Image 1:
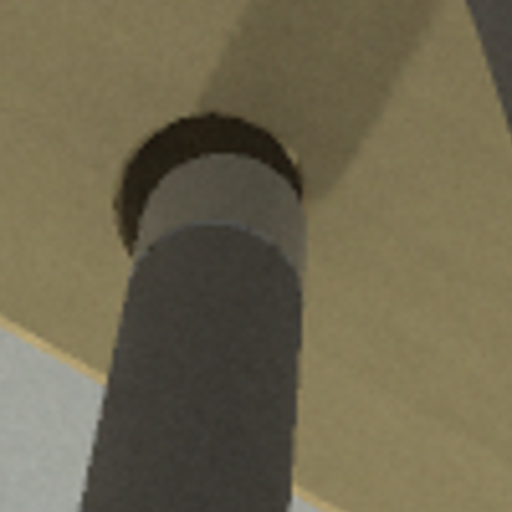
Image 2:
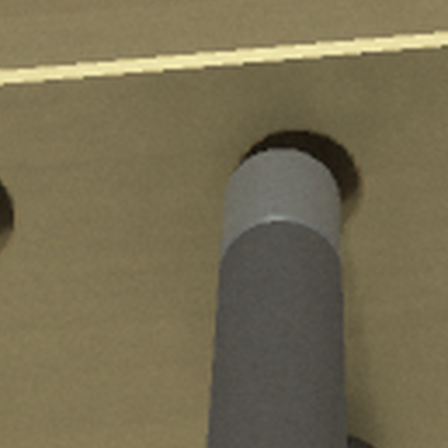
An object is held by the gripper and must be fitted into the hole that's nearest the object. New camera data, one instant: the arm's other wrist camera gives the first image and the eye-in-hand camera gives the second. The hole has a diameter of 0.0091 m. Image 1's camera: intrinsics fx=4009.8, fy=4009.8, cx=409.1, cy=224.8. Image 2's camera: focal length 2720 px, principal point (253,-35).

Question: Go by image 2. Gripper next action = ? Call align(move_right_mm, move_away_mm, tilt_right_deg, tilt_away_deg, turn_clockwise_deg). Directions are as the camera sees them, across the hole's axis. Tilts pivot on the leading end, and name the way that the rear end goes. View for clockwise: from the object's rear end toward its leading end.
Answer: align(1.0, 0.3, 0, 3, 0)
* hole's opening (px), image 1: (211,204)
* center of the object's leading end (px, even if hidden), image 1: (225,229)
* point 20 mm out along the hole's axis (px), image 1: (210,303)
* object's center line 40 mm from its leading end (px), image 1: (187,500)
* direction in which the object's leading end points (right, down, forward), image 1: [-0.01, -0.27, 0.96]
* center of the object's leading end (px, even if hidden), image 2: (282,197)
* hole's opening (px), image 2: (296,189)
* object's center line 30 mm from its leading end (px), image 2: (278,386)
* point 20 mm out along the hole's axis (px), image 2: (294,322)
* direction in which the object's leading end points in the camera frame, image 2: [0.02, -0.31, 0.95]
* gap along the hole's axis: 1.9 mm
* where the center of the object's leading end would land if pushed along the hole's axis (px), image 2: (282,185)
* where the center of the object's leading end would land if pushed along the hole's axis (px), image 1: (225,220)
